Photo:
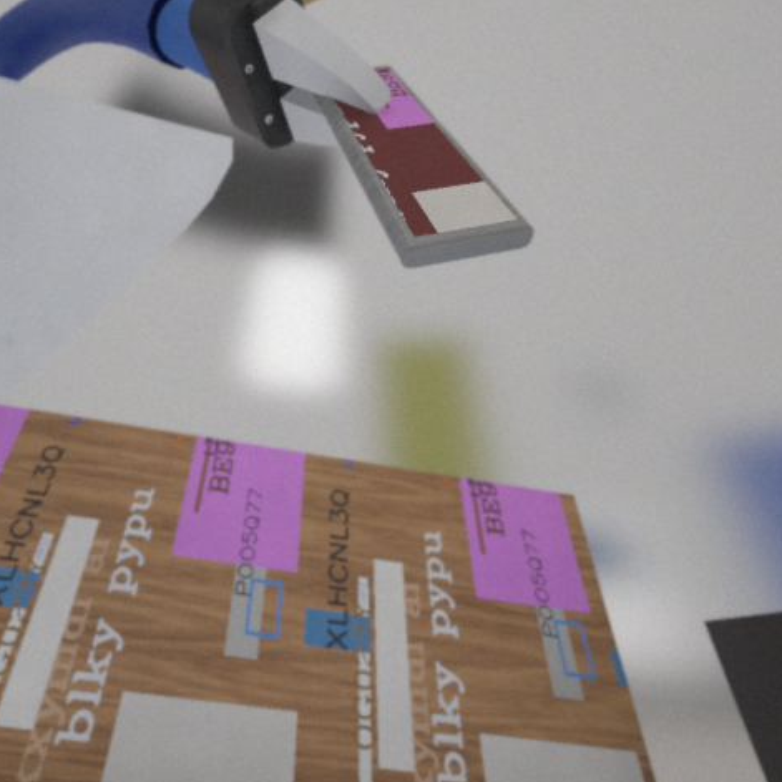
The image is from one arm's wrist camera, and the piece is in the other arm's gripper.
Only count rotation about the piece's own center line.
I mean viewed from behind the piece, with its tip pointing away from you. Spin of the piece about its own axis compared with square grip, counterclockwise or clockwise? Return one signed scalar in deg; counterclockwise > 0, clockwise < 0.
16
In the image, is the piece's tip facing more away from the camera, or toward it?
toward
